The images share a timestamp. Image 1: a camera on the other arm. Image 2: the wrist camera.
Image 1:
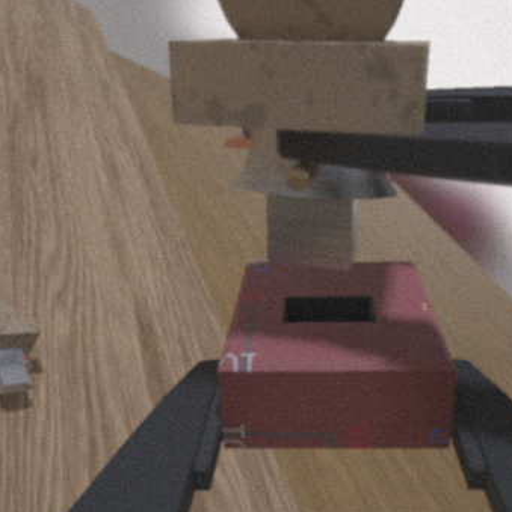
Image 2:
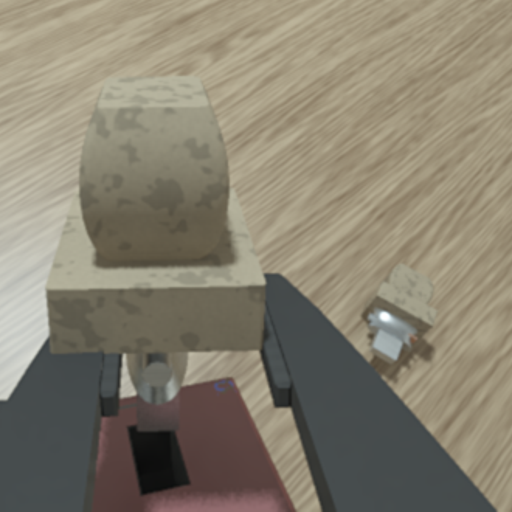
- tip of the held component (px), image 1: x=312, y=258
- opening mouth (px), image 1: x=328, y=308
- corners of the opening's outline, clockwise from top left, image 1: x=287, y=297, x=369, y=297, x=374, y=321, x=284, y=321
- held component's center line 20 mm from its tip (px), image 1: x=314, y=144
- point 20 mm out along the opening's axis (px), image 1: x=328, y=201
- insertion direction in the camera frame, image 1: [0.01, 0.94, 0.34]
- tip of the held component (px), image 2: x=157, y=402
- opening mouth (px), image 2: x=156, y=453
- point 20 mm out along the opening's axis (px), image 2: x=151, y=364
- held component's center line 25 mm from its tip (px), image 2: x=156, y=286
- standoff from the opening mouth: 9.1 mm
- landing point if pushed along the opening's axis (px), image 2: x=160, y=440
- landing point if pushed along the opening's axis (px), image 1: x=313, y=305

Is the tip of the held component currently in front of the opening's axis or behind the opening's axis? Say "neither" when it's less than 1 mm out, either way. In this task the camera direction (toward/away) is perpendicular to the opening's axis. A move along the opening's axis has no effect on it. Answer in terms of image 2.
behind

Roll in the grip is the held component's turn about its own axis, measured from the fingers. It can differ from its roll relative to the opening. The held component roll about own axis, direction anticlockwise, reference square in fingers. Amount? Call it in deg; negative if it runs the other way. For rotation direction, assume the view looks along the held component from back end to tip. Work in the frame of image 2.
0

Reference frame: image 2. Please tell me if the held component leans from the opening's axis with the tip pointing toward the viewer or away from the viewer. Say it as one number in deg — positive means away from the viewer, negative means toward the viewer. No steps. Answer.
1

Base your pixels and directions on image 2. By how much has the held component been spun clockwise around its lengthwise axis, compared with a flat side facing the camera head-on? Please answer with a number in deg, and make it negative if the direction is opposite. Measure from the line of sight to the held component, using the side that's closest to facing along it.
0

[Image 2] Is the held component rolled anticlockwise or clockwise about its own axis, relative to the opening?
clockwise

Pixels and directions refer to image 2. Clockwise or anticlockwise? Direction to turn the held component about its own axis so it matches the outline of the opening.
anticlockwise

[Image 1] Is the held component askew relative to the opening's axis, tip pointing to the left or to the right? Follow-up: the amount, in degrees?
1° left

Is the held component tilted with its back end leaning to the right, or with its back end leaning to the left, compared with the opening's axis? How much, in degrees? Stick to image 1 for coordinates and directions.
1° right
